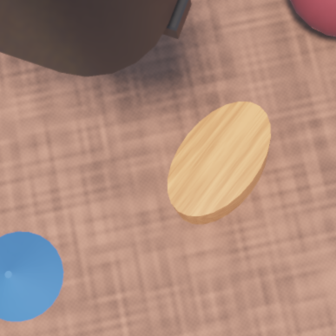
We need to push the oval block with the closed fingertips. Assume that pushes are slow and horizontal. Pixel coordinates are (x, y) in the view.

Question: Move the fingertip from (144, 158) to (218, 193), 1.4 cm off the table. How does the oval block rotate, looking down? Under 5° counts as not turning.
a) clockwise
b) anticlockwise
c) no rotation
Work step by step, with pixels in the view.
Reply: In the view, it goes mostly right.
The center of mass is at (220, 164).
The push's line passes below the center of mass.
Pushing right, below the center of mass, turns it counterclockwise.
Answer: b
